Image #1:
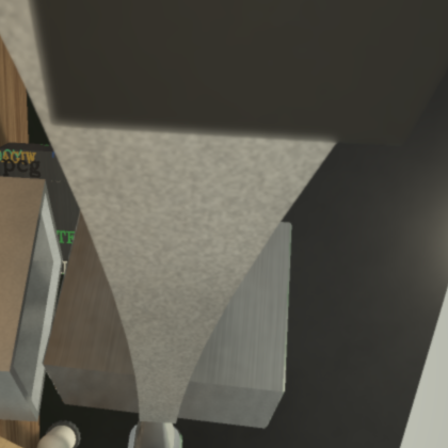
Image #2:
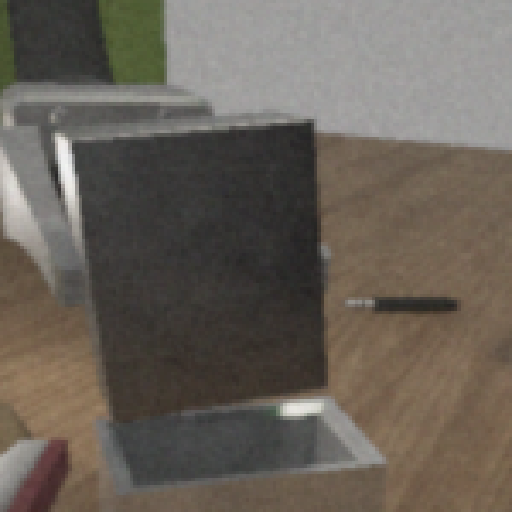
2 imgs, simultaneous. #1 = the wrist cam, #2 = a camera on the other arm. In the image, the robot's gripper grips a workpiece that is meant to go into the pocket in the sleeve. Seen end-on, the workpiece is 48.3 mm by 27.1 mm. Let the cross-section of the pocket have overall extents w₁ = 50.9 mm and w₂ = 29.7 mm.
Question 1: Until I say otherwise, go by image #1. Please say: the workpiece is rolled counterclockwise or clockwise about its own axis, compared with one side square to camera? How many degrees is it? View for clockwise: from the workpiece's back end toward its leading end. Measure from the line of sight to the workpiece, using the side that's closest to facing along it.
Clockwise, 29°

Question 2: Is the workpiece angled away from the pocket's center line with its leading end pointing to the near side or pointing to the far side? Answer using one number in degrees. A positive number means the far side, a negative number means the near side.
5

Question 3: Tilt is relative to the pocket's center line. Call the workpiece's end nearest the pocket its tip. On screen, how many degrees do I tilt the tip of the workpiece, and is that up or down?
2°, down

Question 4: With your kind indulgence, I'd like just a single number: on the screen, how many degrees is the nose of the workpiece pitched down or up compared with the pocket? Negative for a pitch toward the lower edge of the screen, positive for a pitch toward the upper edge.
+2°

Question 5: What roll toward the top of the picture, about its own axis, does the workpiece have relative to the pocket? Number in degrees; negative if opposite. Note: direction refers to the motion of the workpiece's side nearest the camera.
0

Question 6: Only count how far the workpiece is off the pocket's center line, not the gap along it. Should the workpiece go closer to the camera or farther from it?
Farther

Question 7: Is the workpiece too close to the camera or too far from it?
Too close
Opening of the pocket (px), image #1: [41, 304]
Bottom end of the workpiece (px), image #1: [71, 306]
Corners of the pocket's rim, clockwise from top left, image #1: [45, 202], [59, 262], [37, 402], [16, 362]
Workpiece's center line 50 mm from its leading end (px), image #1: [252, 324]
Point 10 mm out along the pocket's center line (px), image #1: [74, 306]
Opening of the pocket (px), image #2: [235, 440]
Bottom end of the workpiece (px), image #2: [210, 387]
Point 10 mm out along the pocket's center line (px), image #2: [235, 400]
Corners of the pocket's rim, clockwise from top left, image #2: [115, 425], [318, 405], [362, 456], [135, 482]
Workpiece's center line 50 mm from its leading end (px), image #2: [185, 160]
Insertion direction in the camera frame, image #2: [-0.04, 0.88, 0.47]
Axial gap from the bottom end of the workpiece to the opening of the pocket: 10 mm
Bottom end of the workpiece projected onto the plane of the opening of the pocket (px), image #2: [210, 428]
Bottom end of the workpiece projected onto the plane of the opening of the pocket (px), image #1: [34, 303]

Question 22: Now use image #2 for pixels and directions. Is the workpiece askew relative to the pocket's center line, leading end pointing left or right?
Right
